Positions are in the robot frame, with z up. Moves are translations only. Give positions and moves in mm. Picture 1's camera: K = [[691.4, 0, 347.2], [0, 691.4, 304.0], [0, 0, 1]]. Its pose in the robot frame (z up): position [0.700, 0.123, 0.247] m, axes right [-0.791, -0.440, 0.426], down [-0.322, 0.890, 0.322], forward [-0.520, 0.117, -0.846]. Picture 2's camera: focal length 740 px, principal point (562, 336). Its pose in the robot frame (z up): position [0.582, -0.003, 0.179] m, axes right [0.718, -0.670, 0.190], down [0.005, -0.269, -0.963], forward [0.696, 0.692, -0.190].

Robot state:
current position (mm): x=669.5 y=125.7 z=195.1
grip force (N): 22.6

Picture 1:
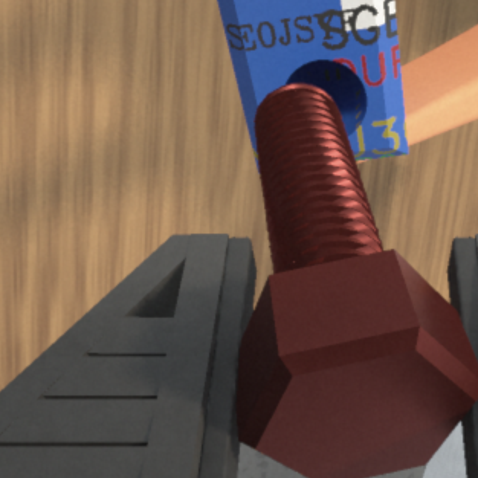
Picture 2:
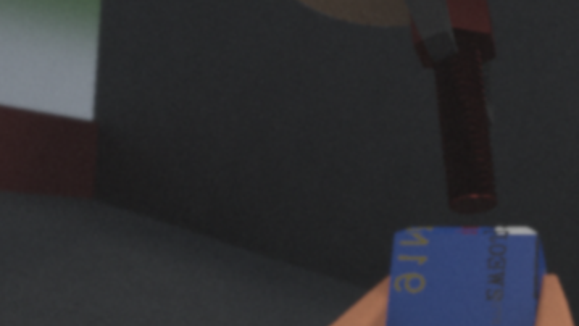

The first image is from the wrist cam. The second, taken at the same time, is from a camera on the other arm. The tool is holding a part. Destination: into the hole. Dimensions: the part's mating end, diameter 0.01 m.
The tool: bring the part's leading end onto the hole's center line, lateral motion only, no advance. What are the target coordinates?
x=666.6 y=125.5 z=196.0
